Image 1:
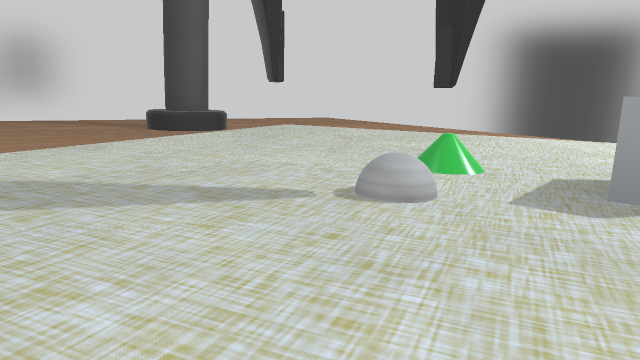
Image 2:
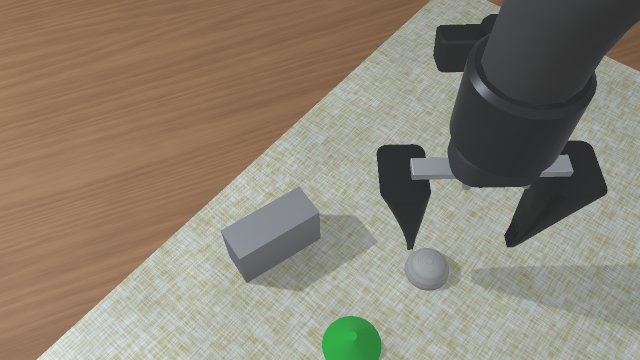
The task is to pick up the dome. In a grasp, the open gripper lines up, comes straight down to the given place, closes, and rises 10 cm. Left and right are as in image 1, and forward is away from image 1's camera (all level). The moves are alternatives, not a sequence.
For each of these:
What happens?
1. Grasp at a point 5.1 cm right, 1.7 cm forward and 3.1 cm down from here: A finger hits the dome on the way in.
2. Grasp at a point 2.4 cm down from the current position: The fingers miss it, and close on air.
